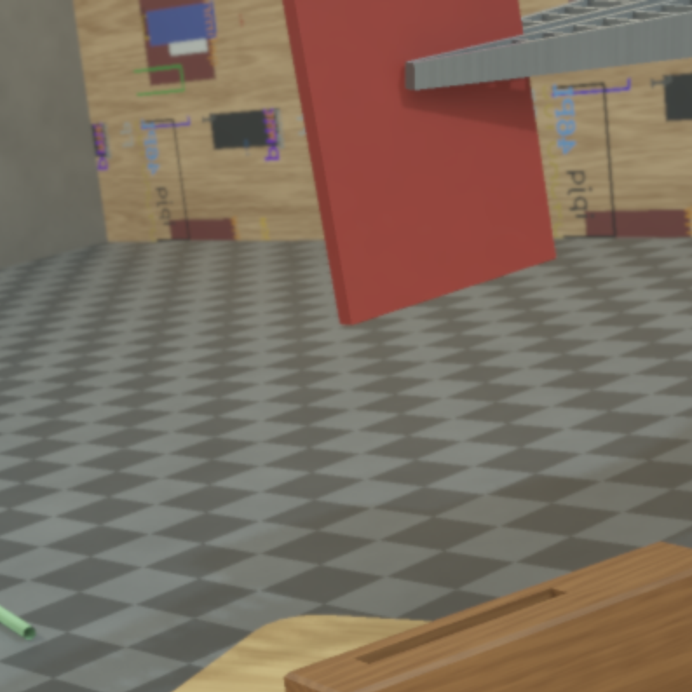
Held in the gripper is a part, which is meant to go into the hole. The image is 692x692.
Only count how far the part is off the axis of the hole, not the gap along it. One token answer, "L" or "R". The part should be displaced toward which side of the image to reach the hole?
L

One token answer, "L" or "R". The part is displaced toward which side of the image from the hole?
R

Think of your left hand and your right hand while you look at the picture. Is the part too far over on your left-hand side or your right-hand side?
It's too far over on the right-hand side.

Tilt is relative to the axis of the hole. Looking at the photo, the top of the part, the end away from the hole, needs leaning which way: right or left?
right

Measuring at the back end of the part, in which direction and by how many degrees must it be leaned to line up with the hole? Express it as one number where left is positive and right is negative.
-3°
